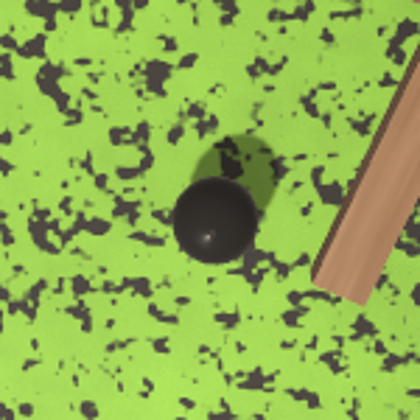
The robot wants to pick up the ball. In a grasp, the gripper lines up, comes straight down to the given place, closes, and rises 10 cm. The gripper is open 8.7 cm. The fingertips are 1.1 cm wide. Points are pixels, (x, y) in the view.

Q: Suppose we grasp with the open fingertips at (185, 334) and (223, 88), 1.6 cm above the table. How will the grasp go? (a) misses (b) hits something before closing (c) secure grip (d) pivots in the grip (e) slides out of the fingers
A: c
